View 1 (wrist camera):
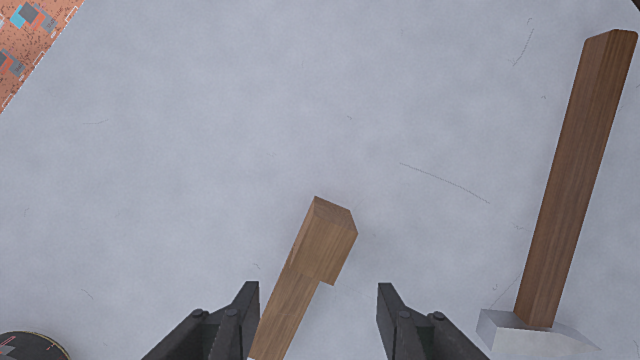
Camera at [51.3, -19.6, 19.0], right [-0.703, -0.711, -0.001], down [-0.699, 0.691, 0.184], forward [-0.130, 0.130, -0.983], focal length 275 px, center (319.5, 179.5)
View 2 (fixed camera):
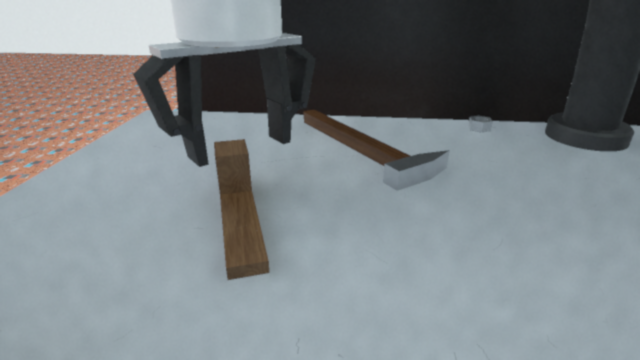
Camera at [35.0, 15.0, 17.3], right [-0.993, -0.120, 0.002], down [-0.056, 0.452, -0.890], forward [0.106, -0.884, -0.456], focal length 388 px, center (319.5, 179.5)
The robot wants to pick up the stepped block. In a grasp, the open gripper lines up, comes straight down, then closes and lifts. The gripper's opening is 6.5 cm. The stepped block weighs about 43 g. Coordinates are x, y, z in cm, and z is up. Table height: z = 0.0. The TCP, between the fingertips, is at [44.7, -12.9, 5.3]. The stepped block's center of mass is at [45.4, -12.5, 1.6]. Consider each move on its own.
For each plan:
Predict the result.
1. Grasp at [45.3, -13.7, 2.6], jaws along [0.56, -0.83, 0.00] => A finger hits the stepped block on the way in.
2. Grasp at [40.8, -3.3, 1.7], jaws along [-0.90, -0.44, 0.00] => The fingers miss it, and close on air.
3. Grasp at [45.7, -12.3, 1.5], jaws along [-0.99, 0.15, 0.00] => It slips out as the fingers close.
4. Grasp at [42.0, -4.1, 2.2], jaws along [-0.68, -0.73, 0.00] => A finger catches its edge, and pushes it aside.
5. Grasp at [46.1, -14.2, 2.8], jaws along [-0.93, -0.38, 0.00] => It's held firmly, and lifts cleanly.
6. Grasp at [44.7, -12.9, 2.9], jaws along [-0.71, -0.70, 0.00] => It slips out as the fingers close.
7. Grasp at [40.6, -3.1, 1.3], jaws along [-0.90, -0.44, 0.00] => The fingers miss it, and close on air.
